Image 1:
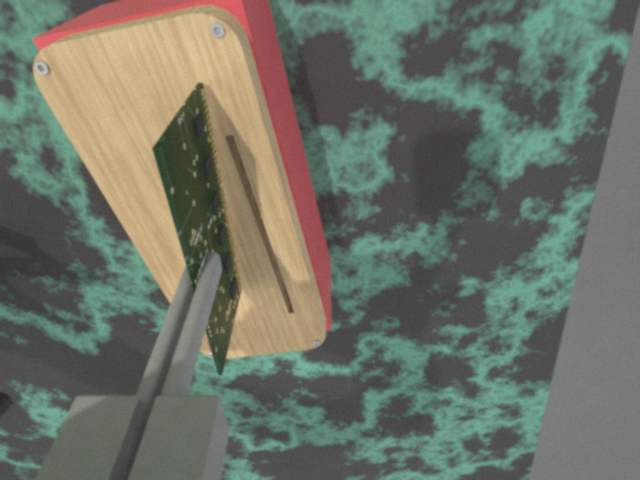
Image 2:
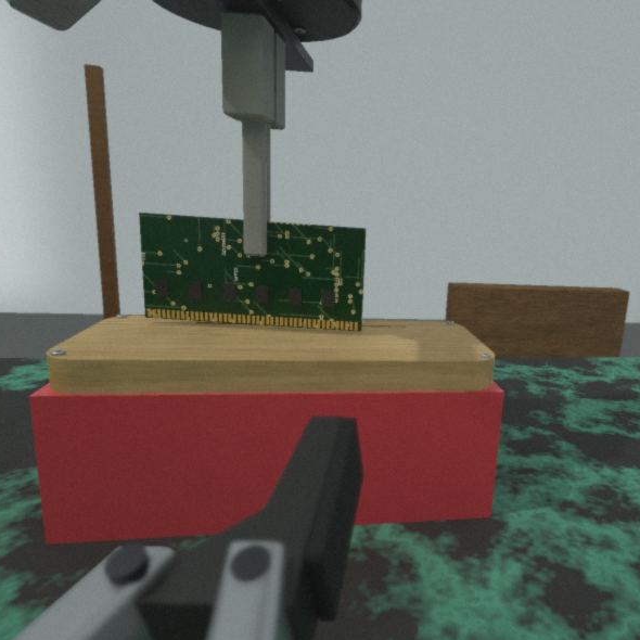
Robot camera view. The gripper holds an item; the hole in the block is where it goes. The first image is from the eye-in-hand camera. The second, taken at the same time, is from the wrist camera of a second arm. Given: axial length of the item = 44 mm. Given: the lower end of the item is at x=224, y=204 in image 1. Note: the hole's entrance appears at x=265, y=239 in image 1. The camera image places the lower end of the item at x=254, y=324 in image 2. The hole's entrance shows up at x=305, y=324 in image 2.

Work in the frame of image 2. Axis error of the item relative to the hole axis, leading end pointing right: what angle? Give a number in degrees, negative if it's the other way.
0
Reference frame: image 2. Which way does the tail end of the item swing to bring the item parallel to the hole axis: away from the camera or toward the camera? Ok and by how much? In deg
Away, 1°
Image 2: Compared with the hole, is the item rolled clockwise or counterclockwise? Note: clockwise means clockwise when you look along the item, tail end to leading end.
Clockwise
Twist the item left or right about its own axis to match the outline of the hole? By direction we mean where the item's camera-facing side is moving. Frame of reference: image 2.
Right
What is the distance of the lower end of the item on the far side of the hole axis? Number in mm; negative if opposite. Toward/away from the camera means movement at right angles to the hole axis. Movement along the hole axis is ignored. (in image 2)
-8.8
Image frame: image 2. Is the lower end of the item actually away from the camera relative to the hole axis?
No
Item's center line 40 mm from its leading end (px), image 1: x=198, y=279
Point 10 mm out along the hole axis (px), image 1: x=262, y=255
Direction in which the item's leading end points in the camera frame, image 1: [0.02, -0.64, 0.77]
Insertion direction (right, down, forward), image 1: [0.01, -0.63, 0.77]
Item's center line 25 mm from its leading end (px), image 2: x=254, y=266
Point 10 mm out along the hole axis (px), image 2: x=305, y=303
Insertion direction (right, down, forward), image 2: [-0.06, 0.97, 0.22]
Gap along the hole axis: 2.4 mm
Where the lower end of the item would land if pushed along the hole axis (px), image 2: x=254, y=329
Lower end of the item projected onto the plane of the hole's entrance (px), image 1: x=225, y=201
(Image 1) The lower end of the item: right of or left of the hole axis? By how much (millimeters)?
Left, 19.0 mm
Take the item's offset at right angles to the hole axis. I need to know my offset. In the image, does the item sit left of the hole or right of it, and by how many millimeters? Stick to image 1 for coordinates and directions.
Left of it, 19.0 mm
